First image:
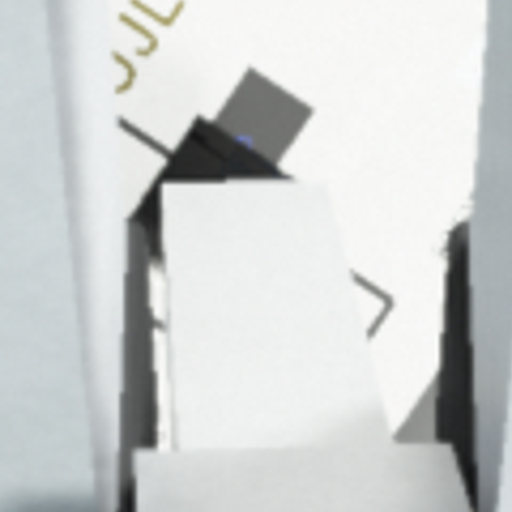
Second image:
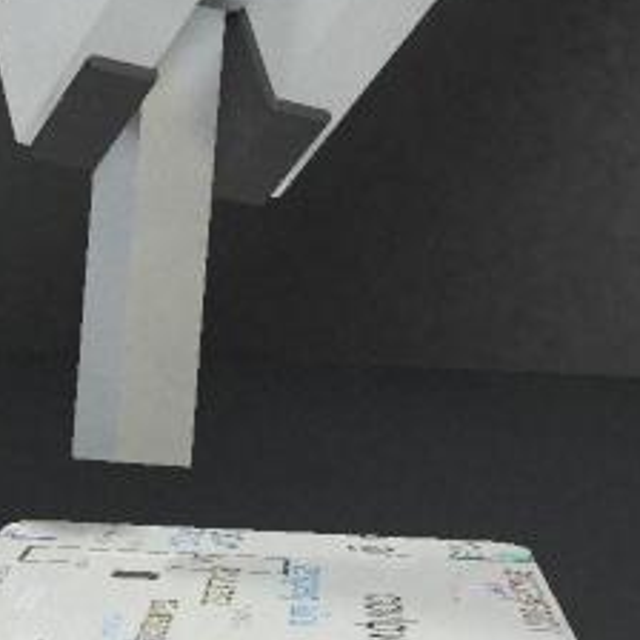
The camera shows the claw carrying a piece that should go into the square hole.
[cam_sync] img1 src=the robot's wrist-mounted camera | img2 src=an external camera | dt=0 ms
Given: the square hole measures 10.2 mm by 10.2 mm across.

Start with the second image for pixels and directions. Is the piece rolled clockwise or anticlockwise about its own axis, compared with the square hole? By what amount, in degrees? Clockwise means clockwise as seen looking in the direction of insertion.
36° anticlockwise

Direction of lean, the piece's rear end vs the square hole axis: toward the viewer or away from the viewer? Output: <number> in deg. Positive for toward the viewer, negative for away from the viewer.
-7

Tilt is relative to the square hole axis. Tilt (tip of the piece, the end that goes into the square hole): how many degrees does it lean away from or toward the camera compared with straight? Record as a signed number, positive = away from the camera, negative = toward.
-7°

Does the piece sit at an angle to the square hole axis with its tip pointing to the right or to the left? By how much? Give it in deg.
3° left

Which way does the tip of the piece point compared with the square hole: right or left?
Left

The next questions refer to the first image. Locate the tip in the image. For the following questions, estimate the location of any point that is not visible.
(245, 261)

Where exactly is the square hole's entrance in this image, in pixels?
(219, 226)

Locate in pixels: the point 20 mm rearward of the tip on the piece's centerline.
(260, 365)

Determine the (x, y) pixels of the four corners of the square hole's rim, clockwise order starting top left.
(198, 115), (329, 202), (240, 334), (108, 249)

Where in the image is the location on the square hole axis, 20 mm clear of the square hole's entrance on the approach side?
(267, 288)

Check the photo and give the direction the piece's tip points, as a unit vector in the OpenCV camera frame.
[-0.06, -0.35, 0.93]

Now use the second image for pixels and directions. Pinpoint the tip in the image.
(130, 462)

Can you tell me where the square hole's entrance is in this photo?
(127, 562)

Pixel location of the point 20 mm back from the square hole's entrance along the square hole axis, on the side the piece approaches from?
(132, 388)

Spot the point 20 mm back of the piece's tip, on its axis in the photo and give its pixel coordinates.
(144, 286)

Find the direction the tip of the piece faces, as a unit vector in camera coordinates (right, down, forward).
[-0.08, 1.00, 0.01]

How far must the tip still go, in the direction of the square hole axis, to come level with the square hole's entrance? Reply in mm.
11.6 mm

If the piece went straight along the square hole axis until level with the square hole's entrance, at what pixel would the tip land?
(127, 562)

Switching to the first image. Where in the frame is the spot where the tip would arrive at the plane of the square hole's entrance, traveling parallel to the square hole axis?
(219, 227)
